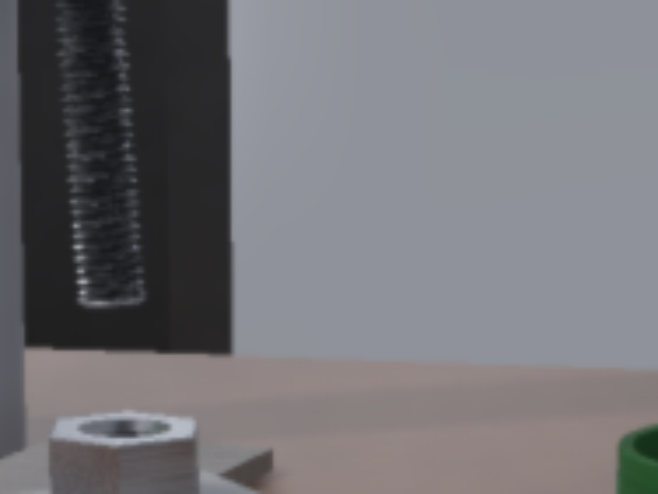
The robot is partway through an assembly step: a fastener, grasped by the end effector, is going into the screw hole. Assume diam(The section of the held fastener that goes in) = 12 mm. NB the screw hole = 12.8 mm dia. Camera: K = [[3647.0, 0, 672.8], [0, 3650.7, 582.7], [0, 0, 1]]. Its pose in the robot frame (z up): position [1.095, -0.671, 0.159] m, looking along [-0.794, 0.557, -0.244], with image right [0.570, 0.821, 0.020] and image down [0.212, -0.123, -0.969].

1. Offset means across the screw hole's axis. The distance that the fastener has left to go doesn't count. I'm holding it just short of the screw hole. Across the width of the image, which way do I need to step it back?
To the right.

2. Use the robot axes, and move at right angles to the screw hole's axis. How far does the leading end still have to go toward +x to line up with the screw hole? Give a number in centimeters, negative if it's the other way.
-0.18

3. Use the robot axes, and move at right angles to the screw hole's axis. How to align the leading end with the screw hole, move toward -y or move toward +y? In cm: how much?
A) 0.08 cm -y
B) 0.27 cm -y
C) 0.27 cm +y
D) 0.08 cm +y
C

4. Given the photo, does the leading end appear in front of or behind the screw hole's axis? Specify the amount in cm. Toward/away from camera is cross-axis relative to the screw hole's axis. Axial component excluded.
Hard to tell from this view: probably between 0.90 cm in front and 0.50 cm behind. A closer look or another angle would help.

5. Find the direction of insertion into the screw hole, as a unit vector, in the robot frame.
[0.00, 0.00, -1.00]

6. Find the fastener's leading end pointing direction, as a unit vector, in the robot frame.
[0.04, 0.05, -1.00]

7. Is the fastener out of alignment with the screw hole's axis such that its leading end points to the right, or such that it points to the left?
Right

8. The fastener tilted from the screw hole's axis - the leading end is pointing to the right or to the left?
Right
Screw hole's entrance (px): x=124, y=427
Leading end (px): x=112, y=301
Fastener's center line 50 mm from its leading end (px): x=90, y=13
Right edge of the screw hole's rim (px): x=160, y=427
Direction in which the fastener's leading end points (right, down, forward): [0.04, 0.97, 0.24]
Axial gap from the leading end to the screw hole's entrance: 2.32 cm
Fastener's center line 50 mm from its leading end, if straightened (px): x=107, y=13
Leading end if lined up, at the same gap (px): x=122, y=298
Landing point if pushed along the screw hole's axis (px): x=114, y=431
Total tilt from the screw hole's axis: 4°
